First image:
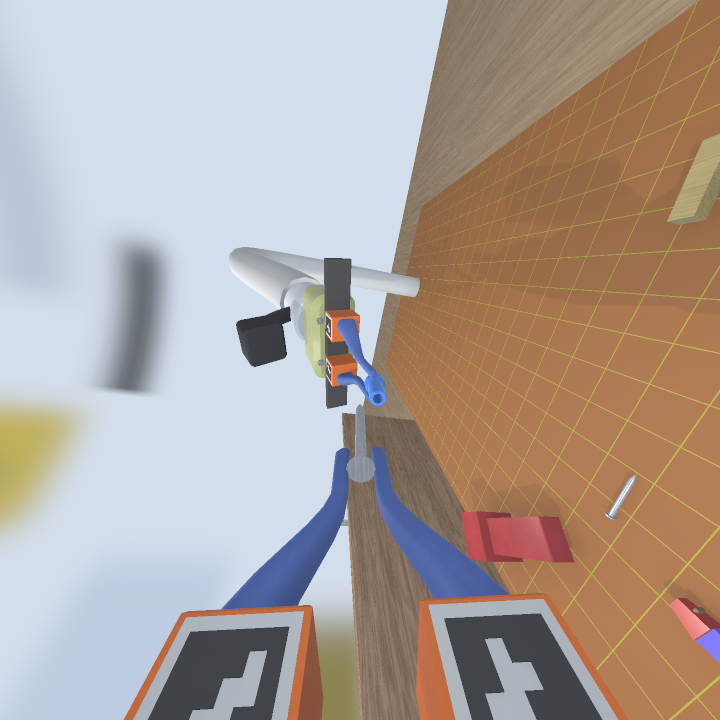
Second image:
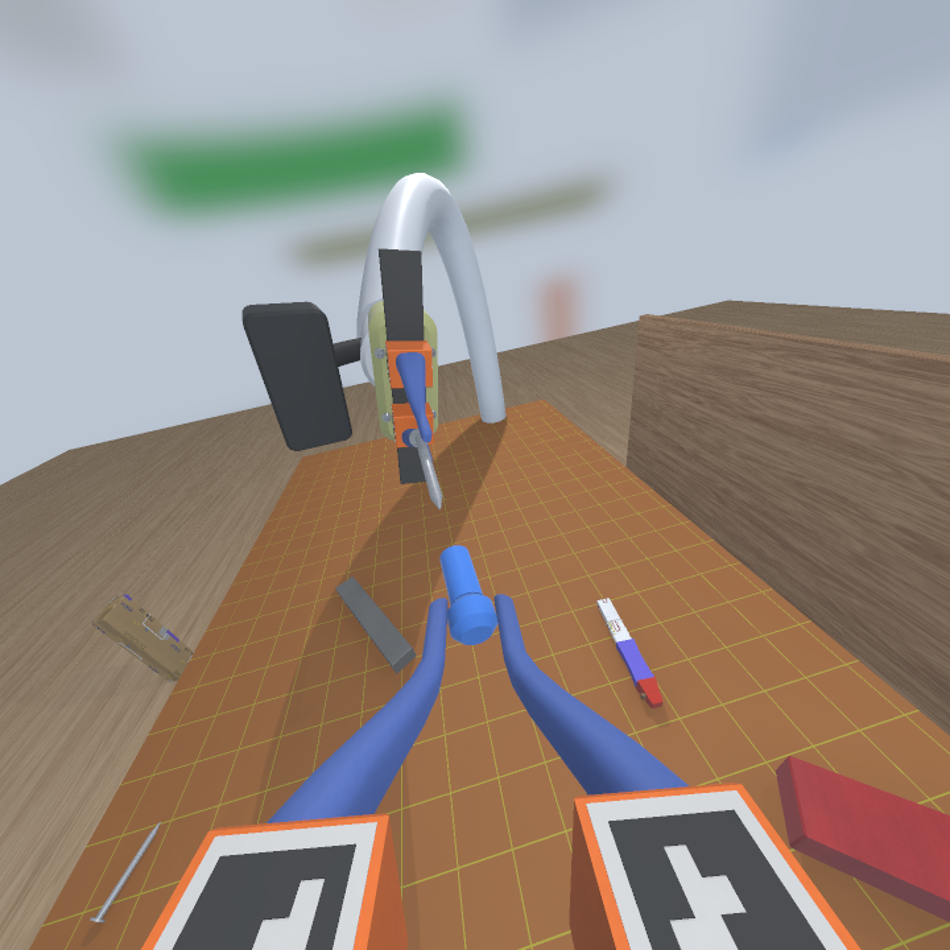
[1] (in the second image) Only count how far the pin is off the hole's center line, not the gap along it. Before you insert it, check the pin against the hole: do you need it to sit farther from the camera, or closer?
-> Farther
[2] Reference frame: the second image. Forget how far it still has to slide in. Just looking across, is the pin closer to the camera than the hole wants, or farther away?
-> closer
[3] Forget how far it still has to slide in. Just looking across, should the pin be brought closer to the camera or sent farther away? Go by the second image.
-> farther away
